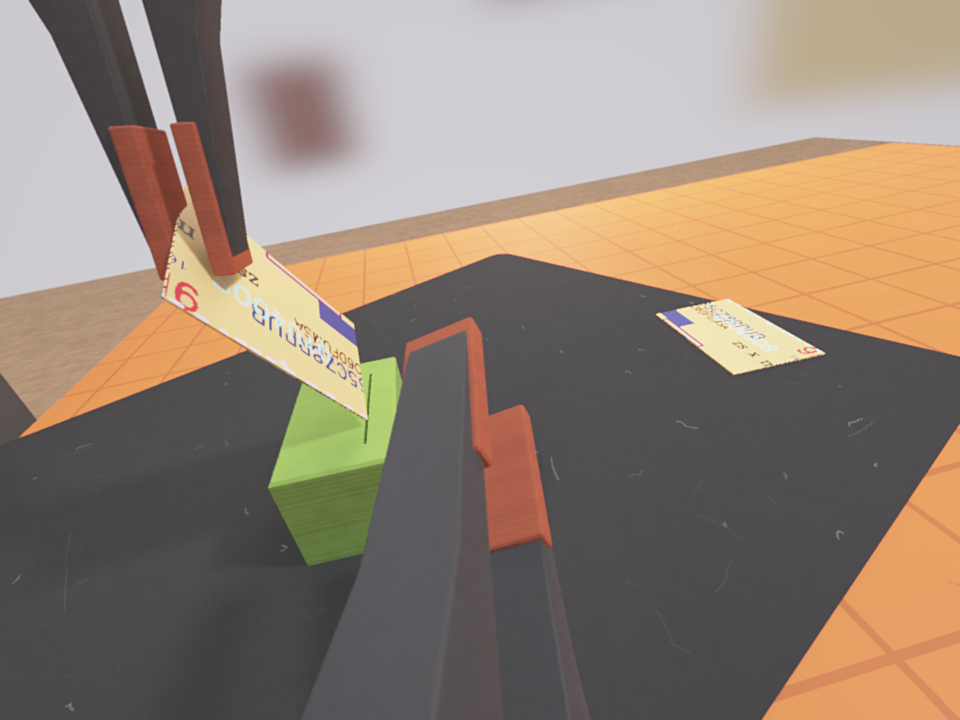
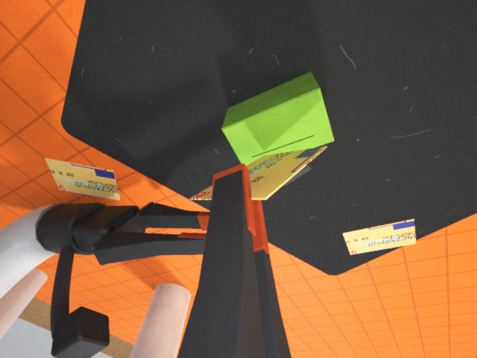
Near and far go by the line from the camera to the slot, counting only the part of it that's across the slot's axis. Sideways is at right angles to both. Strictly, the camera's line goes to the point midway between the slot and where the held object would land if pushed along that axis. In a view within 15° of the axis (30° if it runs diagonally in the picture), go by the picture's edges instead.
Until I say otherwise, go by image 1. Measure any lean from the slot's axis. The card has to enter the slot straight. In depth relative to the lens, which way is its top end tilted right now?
Toward the lens
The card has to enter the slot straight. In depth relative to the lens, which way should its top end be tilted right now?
Away from the lens
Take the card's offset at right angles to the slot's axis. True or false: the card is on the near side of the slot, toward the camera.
False
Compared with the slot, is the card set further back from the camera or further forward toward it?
Further back
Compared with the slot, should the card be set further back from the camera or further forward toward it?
Further forward
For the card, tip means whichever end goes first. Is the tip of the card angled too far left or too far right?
Too far right
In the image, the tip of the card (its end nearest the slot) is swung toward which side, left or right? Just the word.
right
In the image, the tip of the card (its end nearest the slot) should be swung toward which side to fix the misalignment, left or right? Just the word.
left
